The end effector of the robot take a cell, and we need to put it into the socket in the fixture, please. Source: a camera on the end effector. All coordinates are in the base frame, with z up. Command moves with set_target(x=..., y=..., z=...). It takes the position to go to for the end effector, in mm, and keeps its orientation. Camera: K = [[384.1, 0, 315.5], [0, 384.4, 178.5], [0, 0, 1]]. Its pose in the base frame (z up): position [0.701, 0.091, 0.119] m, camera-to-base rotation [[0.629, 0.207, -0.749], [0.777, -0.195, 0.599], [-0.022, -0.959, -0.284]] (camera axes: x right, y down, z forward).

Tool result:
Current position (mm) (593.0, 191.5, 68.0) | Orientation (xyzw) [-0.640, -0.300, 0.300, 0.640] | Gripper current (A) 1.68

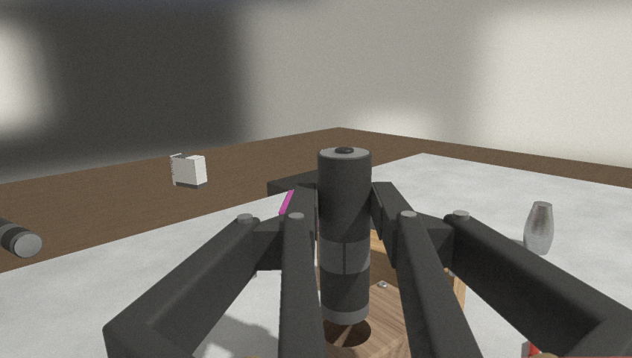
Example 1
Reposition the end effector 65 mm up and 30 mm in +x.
set_target(x=623.0, y=191.5, z=133.0)
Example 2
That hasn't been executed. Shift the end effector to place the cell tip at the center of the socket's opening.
set_target(x=597.4, y=187.9, z=62.4)
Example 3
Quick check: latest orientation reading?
[-0.640, -0.300, 0.300, 0.640]
